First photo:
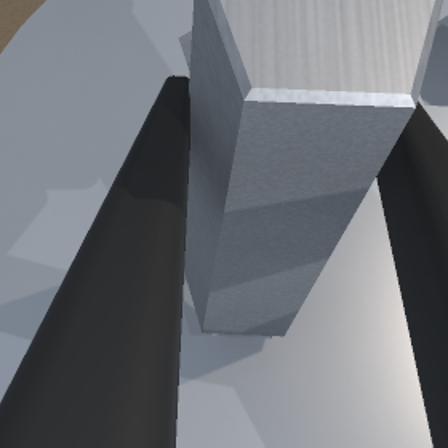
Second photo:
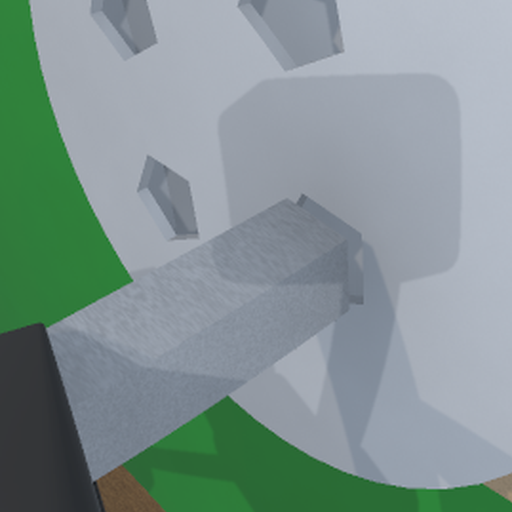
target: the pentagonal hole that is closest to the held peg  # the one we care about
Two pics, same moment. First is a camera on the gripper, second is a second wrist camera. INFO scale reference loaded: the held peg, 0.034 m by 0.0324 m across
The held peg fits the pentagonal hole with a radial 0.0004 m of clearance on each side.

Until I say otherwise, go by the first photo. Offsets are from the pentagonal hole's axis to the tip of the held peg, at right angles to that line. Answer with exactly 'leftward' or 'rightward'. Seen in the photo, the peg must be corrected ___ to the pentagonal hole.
leftward
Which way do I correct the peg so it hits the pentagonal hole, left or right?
left
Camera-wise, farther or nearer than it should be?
Nearer
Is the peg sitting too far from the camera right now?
No
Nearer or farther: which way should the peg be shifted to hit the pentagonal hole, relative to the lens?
Farther
